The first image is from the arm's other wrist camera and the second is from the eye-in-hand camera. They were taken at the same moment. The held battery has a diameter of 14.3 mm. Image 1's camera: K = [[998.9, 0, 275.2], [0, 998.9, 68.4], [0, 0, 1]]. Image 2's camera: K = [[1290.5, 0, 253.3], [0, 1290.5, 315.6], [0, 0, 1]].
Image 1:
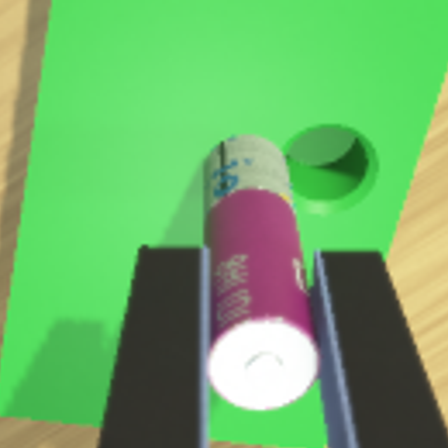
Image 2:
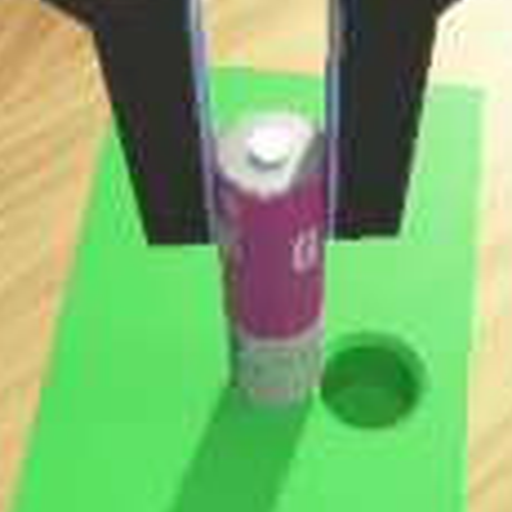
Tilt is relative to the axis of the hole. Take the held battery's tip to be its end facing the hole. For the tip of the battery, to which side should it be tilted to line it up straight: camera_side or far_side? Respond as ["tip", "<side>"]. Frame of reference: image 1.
["tip", "camera_side"]

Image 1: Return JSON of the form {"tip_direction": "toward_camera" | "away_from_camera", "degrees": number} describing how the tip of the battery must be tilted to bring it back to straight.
{"tip_direction": "toward_camera", "degrees": 2}

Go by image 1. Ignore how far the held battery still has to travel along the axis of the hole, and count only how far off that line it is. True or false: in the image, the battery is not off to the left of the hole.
False

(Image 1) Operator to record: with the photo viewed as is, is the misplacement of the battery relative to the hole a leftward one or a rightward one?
Leftward

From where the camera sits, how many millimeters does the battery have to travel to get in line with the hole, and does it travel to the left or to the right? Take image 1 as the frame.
13.8 mm, to the right

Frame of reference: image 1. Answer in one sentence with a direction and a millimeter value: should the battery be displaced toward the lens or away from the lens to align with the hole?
It should be displaced 4.2 mm away from the lens.

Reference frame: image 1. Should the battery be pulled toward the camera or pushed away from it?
pushed
